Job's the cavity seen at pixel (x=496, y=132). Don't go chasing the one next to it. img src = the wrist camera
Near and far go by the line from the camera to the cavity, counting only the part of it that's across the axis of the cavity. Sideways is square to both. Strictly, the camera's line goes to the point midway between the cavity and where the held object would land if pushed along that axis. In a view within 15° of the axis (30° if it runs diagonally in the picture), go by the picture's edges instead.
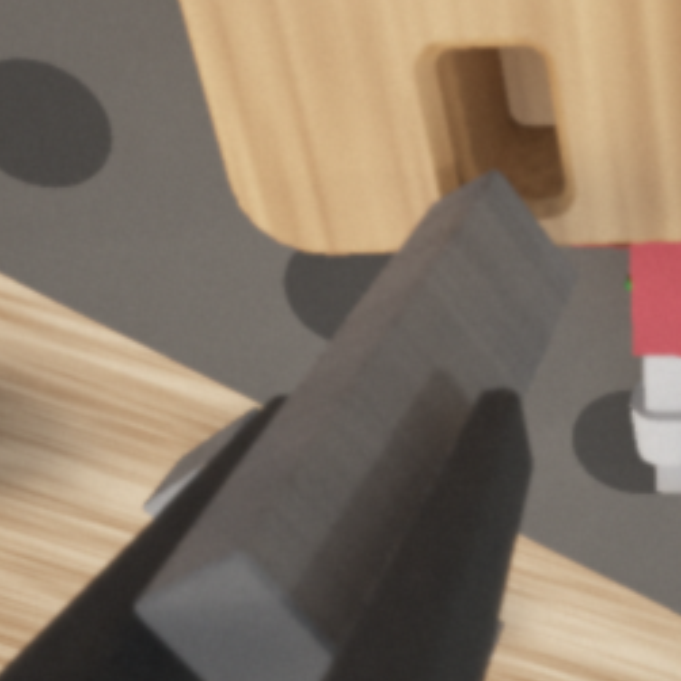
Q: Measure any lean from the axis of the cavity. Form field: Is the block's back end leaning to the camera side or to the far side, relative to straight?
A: The back end leans 3° to the camera side.
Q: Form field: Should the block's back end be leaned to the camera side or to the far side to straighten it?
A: The back end should be leaned 3° to the far side.
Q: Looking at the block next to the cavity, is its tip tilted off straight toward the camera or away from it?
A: Its tip is tilted off away from the camera.
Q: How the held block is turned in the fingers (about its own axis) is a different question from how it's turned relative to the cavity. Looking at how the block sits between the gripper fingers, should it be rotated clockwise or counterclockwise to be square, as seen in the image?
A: Clockwise
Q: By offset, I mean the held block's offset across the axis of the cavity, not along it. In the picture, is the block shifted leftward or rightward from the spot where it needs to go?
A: It's shifted rightward.
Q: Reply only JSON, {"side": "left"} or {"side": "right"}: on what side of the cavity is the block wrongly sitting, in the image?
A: {"side": "right"}
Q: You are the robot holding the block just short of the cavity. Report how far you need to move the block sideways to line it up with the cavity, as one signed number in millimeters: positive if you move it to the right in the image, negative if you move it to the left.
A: -9 mm
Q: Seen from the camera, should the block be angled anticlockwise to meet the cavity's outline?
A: No
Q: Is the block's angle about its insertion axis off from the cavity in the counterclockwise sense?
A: Yes.
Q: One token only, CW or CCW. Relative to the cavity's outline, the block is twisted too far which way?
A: CCW
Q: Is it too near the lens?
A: No
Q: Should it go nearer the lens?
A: Yes
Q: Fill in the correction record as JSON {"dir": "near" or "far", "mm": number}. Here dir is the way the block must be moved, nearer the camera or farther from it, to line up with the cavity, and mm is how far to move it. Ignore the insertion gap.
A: {"dir": "near", "mm": 14}
